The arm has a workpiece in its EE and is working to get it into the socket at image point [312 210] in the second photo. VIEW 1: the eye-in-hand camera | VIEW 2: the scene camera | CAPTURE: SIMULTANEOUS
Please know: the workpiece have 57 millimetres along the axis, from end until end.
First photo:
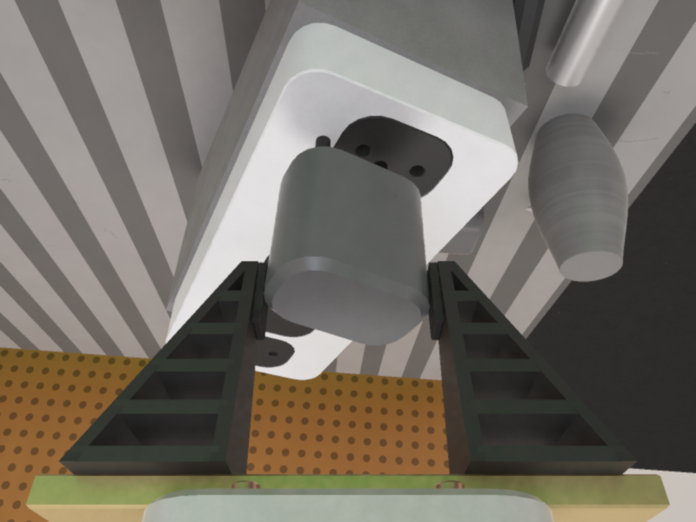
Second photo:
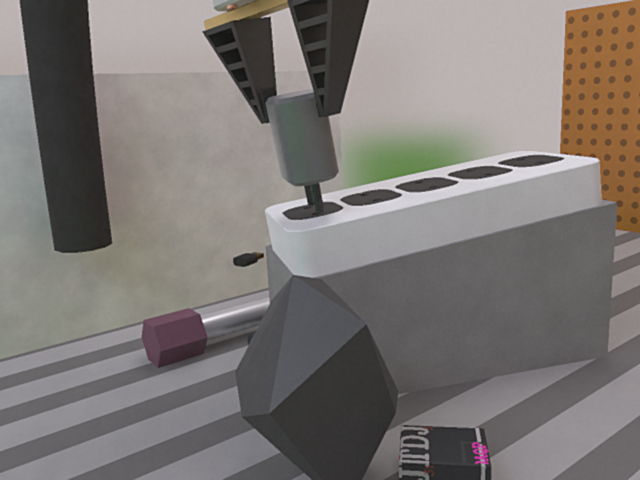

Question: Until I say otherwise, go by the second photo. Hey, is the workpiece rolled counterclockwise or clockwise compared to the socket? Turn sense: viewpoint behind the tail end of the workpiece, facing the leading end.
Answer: Clockwise
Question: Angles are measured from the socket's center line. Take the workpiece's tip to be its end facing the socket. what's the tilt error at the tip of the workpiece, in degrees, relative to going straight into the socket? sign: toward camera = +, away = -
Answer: -3°
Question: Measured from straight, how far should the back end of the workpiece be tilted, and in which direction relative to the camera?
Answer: 3°, away from the camera
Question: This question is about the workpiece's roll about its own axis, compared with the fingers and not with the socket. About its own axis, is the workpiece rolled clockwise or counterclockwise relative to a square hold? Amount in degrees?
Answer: 28 deg clockwise
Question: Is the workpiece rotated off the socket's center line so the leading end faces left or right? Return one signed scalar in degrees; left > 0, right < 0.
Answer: -1
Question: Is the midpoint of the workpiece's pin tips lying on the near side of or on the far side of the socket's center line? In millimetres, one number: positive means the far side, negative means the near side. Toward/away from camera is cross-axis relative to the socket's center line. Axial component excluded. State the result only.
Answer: -13
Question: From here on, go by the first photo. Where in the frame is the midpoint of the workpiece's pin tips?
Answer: (352, 153)
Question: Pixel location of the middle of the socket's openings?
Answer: (390, 161)
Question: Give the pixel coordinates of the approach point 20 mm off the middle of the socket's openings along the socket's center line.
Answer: (393, 209)
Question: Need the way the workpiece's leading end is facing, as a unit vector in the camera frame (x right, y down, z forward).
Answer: [0.03, -0.76, 0.65]
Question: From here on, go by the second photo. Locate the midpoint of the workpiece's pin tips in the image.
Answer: (316, 208)
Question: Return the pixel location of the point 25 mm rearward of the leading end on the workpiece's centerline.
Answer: (306, 159)
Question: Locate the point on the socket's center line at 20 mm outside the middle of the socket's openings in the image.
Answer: (305, 173)
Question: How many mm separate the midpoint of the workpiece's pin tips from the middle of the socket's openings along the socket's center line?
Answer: 3 mm
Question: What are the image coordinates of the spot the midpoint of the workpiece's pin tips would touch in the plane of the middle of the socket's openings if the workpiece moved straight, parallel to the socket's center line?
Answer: (317, 214)
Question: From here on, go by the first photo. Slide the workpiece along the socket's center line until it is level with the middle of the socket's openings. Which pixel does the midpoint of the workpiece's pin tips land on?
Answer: (352, 145)
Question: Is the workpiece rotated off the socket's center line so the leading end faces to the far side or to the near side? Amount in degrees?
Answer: 3 deg to the far side
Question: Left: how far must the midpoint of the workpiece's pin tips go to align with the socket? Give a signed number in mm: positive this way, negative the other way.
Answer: -11
